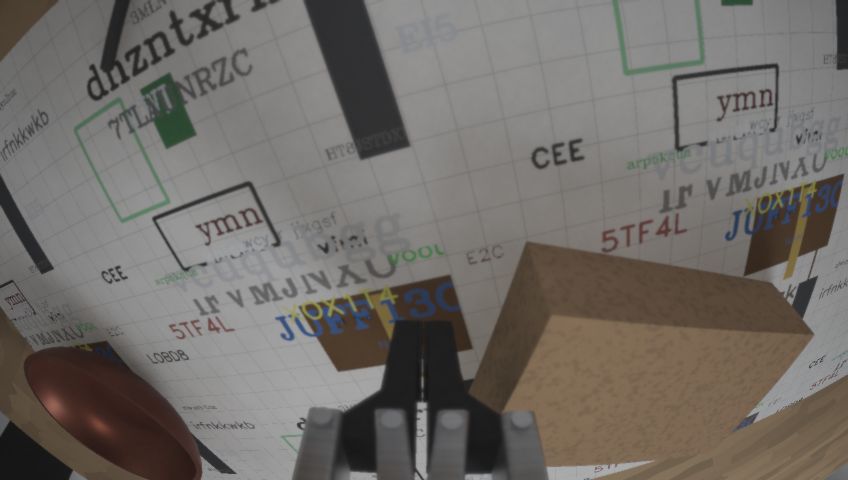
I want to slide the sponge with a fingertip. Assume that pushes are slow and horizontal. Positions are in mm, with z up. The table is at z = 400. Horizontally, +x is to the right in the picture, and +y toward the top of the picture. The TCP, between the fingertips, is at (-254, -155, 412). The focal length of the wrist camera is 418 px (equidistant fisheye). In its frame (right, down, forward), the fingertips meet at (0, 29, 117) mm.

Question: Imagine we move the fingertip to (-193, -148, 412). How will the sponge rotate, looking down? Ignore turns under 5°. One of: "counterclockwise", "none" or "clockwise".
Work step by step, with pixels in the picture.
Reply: The push goes from (423, 342) to (628, 319).
In the picture, it goes mostly right.
The center of mass is at (645, 374). Projected to the push's height, it's at (643, 368).
The push's line passes above the center of mass.
Pushing right, above the center of mass, turns it clockwise.
Answer: clockwise

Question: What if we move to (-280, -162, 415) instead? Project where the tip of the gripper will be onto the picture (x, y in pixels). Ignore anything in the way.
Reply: (337, 360)

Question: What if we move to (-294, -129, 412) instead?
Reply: (271, 265)

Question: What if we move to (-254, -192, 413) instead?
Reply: (423, 415)

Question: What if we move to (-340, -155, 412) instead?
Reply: (163, 326)
